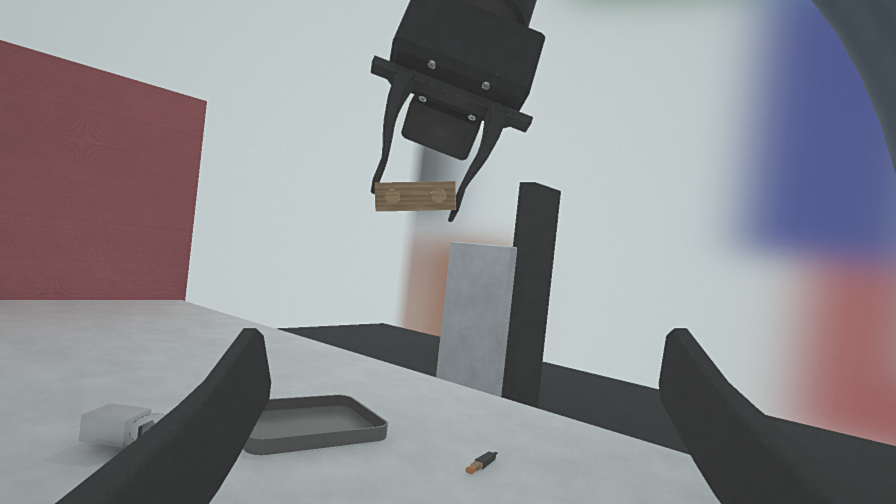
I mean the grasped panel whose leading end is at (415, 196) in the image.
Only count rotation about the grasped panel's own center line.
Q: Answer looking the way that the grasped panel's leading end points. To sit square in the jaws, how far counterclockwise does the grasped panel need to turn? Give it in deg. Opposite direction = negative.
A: 21

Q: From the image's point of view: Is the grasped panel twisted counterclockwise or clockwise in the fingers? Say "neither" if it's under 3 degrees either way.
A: counterclockwise

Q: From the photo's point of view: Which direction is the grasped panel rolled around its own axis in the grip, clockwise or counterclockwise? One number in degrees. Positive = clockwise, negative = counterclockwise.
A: -21

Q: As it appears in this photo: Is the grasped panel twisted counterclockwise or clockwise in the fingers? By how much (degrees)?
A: counterclockwise, 21 degrees
